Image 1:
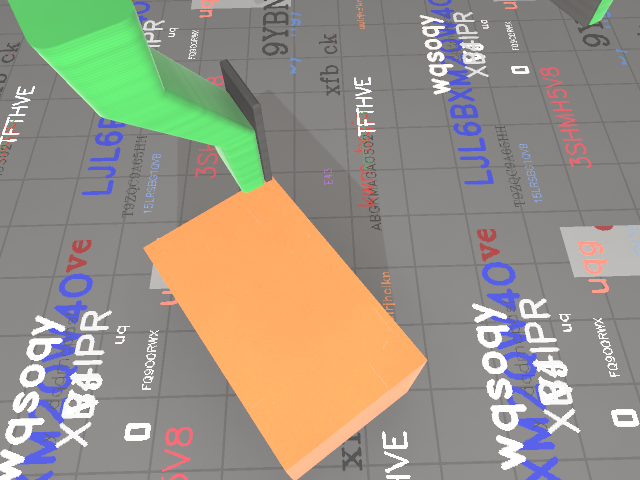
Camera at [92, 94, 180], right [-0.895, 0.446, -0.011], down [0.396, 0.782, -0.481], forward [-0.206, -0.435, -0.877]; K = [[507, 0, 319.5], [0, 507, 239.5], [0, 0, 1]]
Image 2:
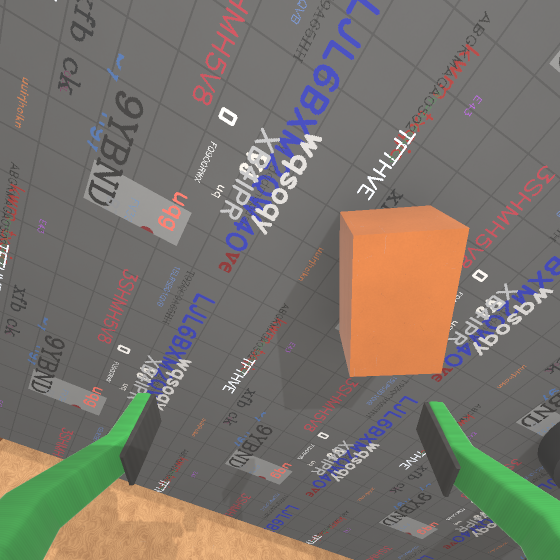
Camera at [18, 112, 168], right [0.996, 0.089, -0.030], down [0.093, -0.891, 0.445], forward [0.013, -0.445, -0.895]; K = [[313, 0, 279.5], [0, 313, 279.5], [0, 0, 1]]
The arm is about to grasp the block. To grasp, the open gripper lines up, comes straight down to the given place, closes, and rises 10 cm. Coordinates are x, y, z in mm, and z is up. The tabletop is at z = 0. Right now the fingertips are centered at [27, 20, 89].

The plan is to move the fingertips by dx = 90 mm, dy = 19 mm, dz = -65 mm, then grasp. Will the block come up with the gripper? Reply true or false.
false
